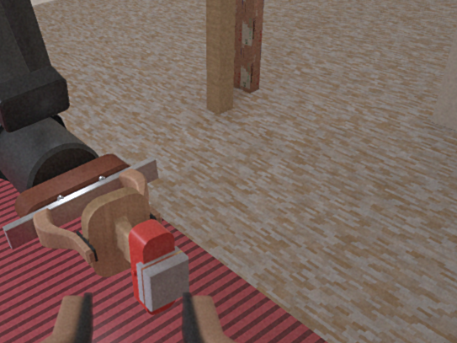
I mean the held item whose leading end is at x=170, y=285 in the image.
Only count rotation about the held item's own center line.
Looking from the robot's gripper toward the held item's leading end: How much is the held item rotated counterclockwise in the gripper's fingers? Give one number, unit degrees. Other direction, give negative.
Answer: +5
